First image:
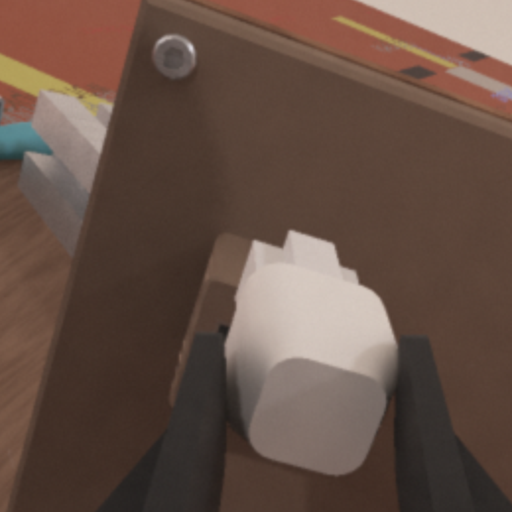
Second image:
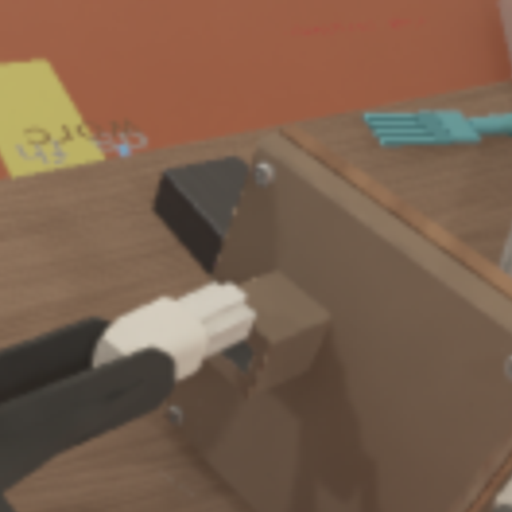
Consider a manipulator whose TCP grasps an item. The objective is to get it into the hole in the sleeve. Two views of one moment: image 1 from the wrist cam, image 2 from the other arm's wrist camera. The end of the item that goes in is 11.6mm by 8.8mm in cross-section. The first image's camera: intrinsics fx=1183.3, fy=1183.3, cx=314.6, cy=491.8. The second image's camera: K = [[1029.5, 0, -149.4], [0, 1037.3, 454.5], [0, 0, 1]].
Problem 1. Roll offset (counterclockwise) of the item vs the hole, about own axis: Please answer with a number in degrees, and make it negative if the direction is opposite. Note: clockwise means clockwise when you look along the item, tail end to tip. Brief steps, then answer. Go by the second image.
Across its tip, its midline runs from (211, 294) to (251, 325)
Matched to the hole, that would run from (212, 293) to (251, 325)
So it's rolled about 1° counterclockwise
Final answer: 1

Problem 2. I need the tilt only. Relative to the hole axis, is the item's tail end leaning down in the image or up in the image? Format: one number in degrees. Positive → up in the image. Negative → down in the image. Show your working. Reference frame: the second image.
Tip at (231, 309)
20 mm back along its center line: (162, 343)
If it were straight, that would be at (157, 339)
The difference has a component of 5.7 px down in the image
At about 4.87 px/mm, that's 5.7 / 4.87 = 1.2 mm
Its tail end leans asin(1.2 / 20) = 3° that way, so its tip points up in the image
Final answer: -3

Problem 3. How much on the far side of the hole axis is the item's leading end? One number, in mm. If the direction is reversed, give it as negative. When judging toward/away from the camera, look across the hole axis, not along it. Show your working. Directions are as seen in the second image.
The second image: tip at (231, 309), hole at (231, 345)
The first image: tip at (295, 282), hole at (260, 367)
Let g be the gap along the axis, d the offset away from the second image's camera, and s the offset downward in the second image
s ≈ -7.3 mm
In the second image it looks -2.9 mm out along the axis: 0.78 g + 0.63 d + 0.01 s = -2.9
In the first image it looks 2.8 mm across the axis (right is positive): -0.74 d + 0.67 s = 2.8
Solving: g = 4.8 mm, d = -10.4 mm
Final answer: -10.4

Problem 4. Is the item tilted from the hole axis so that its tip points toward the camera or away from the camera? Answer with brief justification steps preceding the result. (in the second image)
If it were straight, the item would be seen about 51° from end-on
It's seen about 48° from end-on
Its tail end leans 51 - 48 = 3° toward the camera, so its tip points away from the camera
Final answer: away

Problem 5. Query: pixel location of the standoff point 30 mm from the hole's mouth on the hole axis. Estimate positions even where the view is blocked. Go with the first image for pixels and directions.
(247, 489)

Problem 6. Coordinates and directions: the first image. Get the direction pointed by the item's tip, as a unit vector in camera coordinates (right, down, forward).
[-0.07, -0.50, 0.86]

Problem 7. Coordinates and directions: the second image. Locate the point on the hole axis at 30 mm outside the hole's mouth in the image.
(123, 390)

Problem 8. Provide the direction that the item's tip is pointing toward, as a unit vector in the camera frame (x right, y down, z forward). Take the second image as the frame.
[0.85, -0.40, 0.35]

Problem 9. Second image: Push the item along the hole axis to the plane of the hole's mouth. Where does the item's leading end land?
(248, 302)

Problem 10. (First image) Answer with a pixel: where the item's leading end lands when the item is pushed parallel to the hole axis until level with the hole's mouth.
(295, 269)

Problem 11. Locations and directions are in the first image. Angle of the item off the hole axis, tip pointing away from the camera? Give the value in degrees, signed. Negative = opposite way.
-1

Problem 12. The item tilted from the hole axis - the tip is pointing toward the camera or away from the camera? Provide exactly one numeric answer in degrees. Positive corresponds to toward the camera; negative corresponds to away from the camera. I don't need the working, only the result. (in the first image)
1
